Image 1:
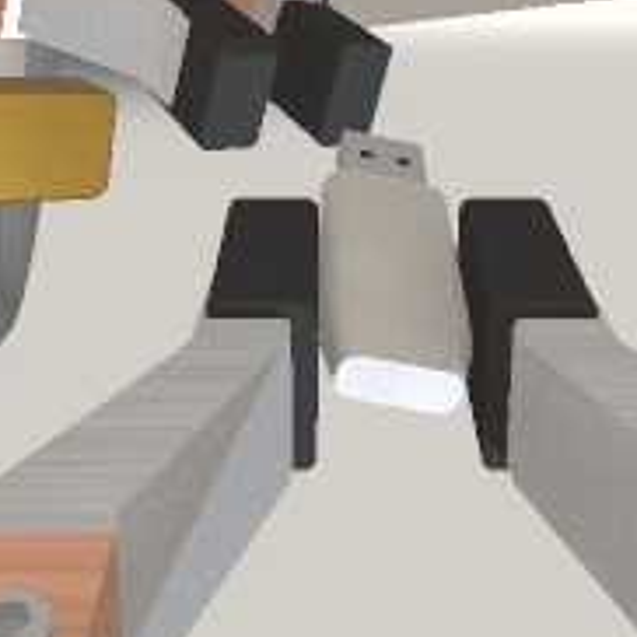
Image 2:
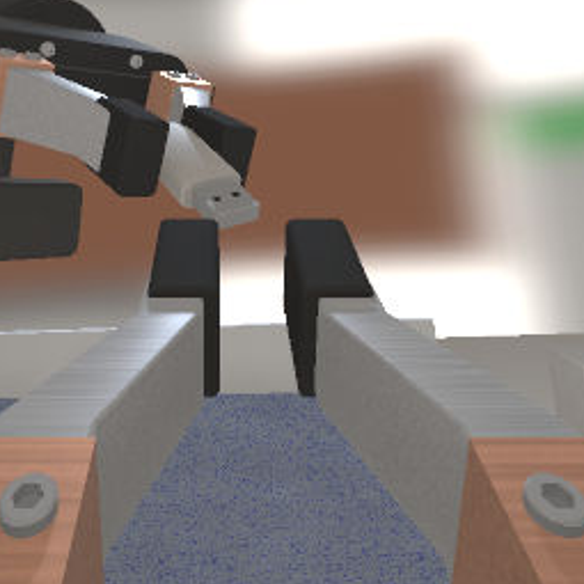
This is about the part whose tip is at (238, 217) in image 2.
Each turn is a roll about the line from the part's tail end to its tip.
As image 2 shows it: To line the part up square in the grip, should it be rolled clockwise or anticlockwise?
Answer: Clockwise
